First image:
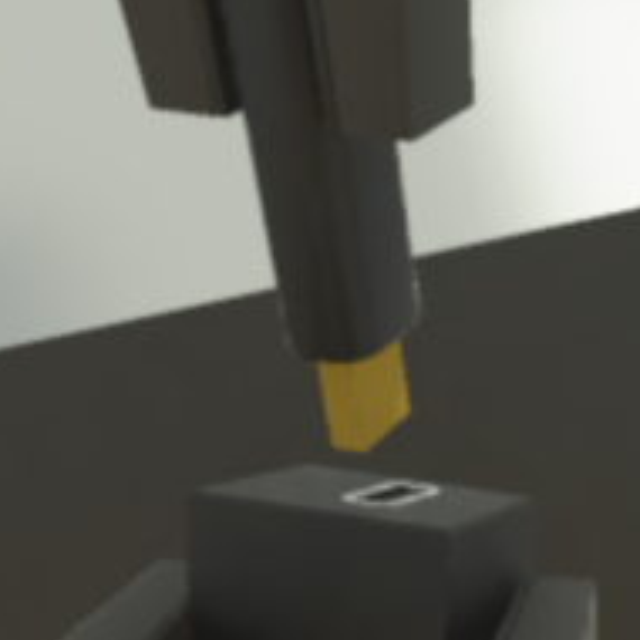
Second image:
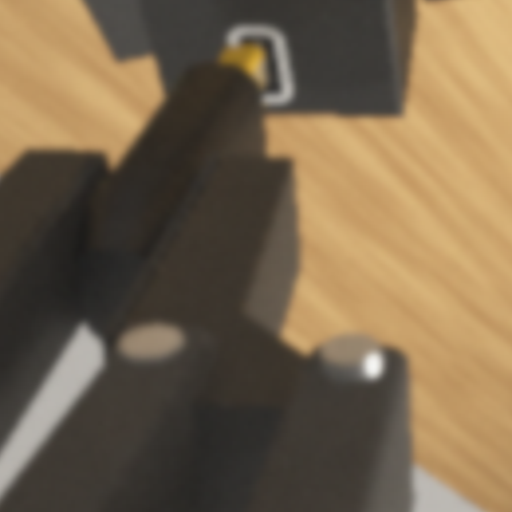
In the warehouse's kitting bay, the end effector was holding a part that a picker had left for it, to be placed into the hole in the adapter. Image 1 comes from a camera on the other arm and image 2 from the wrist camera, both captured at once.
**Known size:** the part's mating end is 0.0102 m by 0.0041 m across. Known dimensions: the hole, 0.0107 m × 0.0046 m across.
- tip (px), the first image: x=372, y=429
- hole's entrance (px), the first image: x=392, y=494
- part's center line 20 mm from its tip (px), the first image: x=343, y=251
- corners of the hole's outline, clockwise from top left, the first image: x=347, y=498, x=398, y=484, x=434, y=489, x=386, y=504
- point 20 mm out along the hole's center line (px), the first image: x=397, y=313
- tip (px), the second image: x=246, y=83
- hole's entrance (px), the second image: x=261, y=65
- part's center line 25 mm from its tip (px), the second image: x=191, y=174
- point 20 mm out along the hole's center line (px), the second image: x=233, y=183
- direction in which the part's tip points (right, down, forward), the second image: [-0.01, -0.43, 0.90]
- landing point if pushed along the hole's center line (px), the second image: x=257, y=39
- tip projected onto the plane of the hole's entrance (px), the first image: x=370, y=500
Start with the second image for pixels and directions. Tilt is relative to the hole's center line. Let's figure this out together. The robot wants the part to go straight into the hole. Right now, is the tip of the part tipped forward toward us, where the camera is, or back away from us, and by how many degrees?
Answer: Back away from us, 20 degrees.
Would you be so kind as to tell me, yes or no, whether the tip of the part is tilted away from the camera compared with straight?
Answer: Yes
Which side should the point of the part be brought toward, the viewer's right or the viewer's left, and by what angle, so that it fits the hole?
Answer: The viewer's left, 8°
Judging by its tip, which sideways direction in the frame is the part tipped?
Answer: Right
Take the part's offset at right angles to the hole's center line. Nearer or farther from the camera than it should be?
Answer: nearer
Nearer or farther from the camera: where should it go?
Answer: farther
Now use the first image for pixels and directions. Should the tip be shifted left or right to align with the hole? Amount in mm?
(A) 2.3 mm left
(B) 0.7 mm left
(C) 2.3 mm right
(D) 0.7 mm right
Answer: C
